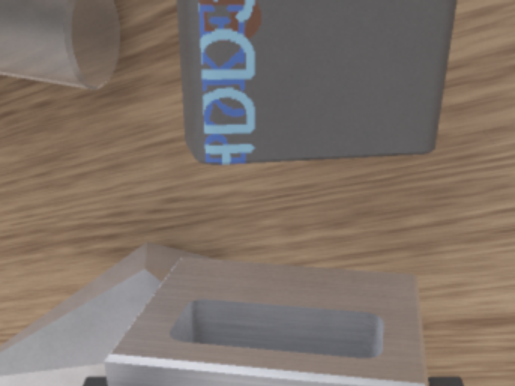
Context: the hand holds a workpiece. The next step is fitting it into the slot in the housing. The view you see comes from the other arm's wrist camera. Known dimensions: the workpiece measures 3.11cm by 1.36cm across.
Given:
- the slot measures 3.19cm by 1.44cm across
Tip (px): (308, 147)
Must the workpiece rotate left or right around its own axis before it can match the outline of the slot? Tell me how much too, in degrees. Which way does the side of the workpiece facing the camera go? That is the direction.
23.1 deg left
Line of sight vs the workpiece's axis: 77.3 deg
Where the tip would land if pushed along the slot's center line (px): (301, 327)
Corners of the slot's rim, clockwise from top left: (190, 297), (383, 313), (383, 360), (164, 340)
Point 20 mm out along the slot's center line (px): (281, 197)
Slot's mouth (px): (278, 326)
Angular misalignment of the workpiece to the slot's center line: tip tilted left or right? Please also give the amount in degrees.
0.0 deg
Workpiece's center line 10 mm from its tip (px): (312, 62)
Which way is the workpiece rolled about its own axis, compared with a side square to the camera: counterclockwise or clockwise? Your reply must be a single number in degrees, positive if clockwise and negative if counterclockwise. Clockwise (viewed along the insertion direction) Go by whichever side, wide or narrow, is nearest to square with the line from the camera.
-17.6
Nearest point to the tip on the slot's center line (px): (282, 146)
